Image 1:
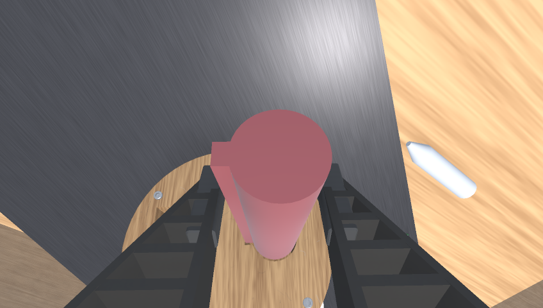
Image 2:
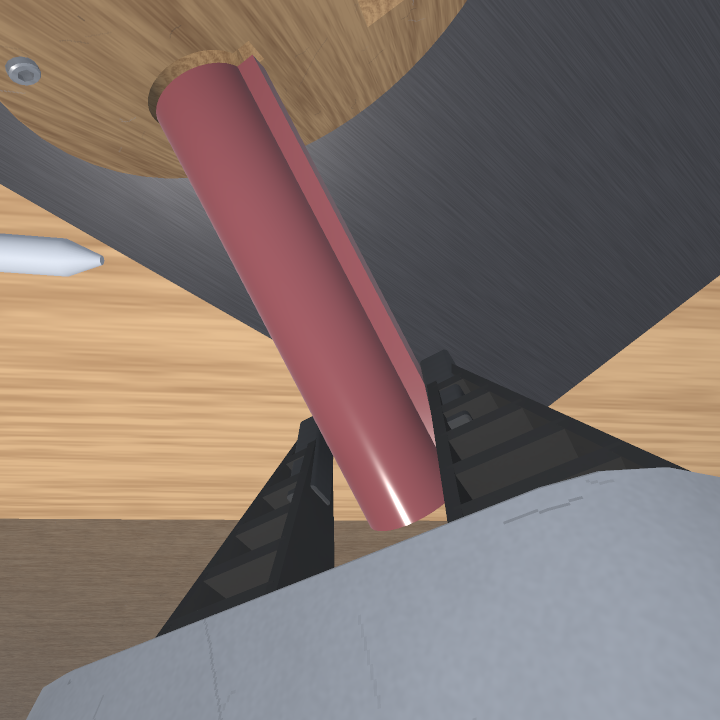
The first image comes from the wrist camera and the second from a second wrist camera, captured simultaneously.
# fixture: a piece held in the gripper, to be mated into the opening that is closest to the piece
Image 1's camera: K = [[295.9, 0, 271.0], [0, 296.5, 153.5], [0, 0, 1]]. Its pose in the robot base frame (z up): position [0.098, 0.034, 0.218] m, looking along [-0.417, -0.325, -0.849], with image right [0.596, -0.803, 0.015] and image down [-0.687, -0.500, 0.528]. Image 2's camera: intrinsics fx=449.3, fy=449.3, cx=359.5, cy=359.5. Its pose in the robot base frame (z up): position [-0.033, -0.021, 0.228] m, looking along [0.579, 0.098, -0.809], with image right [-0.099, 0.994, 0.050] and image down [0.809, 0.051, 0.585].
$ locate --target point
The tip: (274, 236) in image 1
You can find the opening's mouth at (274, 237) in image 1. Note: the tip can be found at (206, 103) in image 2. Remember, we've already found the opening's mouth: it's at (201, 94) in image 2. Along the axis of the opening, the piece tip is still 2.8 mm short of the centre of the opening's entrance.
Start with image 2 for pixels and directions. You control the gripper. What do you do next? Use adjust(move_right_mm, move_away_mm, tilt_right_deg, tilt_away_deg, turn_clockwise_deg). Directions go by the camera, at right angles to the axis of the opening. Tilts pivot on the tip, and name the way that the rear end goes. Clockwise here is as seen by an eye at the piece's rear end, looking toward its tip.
adjust(0.0, 0.0, 0, 0, 0)
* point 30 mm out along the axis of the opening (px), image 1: (274, 227)
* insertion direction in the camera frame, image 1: [0.00, 0.43, 0.90]
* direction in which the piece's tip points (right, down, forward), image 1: [0.00, 0.43, 0.90]
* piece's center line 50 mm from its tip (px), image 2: (291, 266)
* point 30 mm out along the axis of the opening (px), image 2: (252, 192)
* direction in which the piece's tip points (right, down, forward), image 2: [-0.46, -0.89, 0.00]
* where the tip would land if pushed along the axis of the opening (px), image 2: (201, 93)
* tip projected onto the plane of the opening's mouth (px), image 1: (274, 237)
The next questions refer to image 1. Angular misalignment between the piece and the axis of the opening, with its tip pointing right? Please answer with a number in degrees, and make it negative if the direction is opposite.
0
